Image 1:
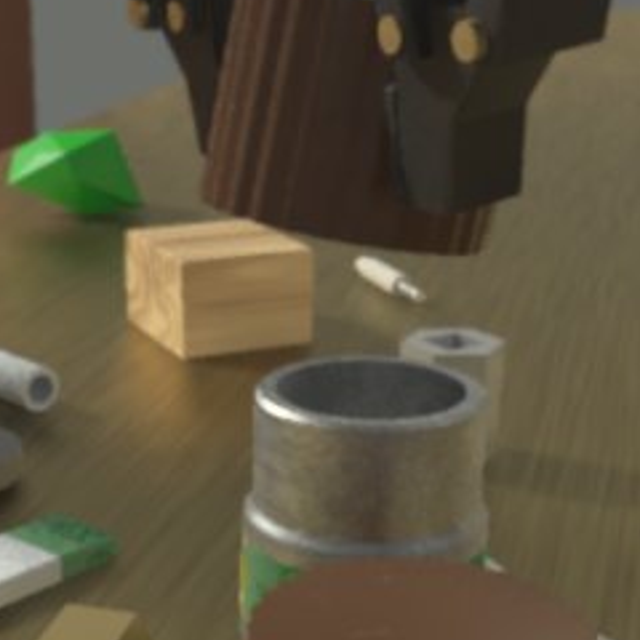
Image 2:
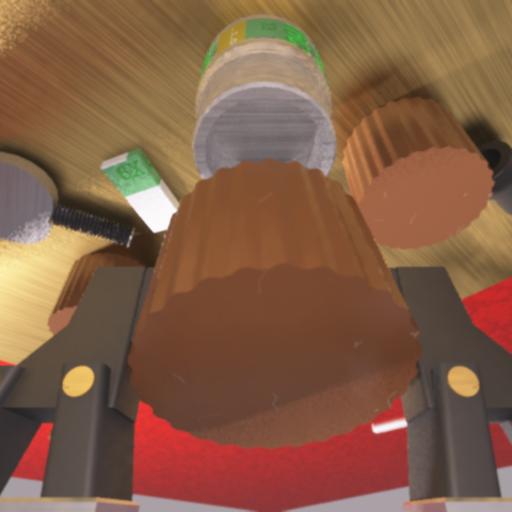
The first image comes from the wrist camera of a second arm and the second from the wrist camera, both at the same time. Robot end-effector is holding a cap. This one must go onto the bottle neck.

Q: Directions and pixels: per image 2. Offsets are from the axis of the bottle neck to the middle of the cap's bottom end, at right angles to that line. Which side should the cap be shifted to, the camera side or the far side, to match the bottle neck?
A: The camera side, 6.8 mm.
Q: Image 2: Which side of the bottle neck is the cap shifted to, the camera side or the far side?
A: The far side, 6.8 mm.
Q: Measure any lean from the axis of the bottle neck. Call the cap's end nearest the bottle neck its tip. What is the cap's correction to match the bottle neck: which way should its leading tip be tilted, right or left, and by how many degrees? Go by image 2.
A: Right, 1.9 degrees
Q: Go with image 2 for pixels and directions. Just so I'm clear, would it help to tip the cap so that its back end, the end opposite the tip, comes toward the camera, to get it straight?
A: No
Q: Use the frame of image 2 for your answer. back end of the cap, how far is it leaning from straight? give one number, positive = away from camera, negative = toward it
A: -10.8°
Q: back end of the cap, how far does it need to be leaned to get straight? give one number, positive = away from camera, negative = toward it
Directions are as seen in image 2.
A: +10.8°
